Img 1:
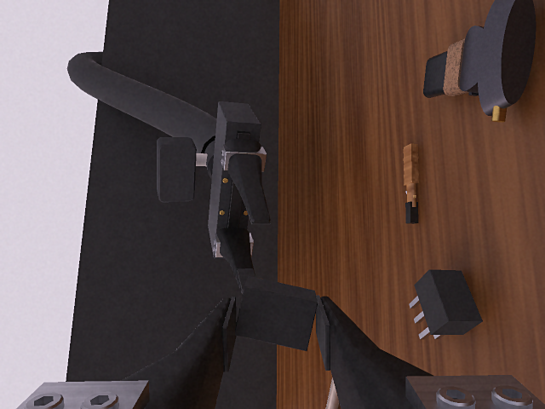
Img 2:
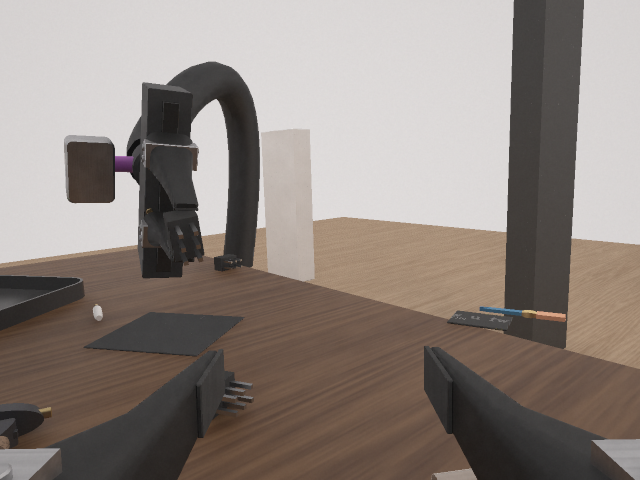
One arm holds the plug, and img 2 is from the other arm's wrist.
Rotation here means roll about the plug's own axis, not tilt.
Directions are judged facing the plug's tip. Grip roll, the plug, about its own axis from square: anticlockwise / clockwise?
Anticlockwise
